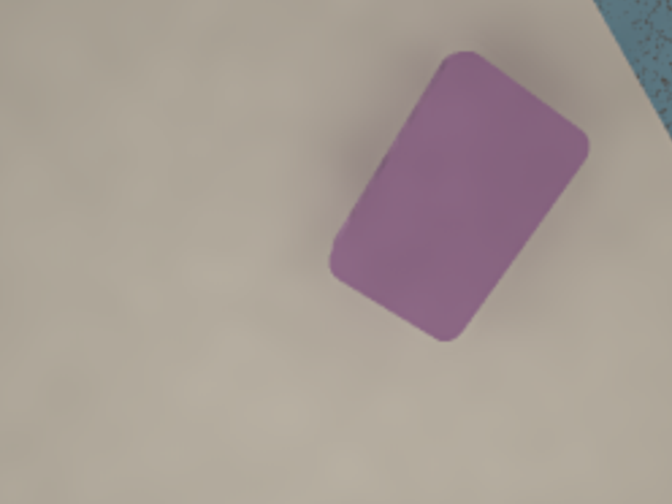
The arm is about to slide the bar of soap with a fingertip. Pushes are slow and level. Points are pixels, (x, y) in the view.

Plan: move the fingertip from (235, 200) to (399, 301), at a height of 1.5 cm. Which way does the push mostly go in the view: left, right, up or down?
right

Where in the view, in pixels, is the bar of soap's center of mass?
(451, 201)

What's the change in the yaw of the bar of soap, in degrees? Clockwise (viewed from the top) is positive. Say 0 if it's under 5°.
-30
